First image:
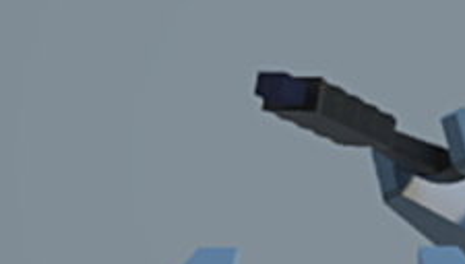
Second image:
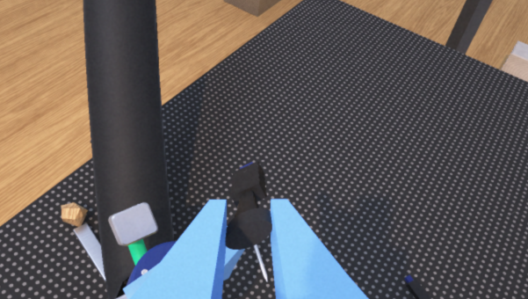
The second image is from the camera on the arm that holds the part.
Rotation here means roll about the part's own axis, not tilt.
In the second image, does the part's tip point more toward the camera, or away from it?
Away
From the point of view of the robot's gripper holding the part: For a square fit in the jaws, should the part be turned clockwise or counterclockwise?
Clockwise
